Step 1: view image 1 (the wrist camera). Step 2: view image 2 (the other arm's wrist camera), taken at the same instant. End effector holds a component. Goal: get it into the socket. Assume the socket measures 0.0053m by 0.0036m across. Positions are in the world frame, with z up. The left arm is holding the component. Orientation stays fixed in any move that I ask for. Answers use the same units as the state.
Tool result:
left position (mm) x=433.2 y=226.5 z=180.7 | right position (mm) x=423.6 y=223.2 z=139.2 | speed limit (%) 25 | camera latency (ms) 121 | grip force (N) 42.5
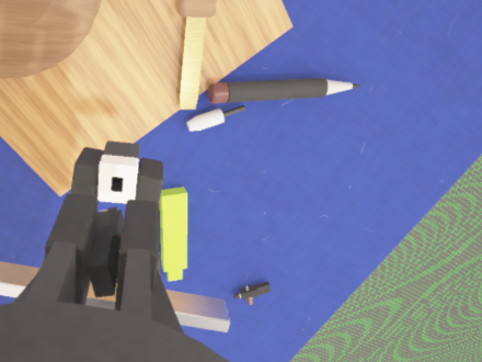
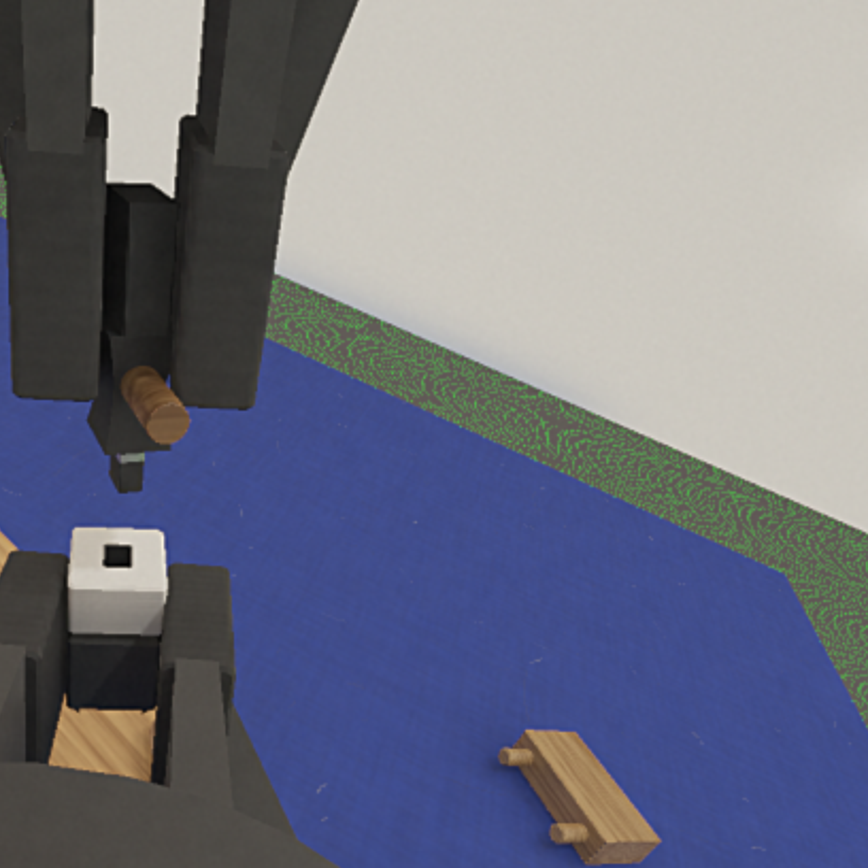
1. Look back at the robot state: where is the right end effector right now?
x=423.6 y=223.2 z=139.2
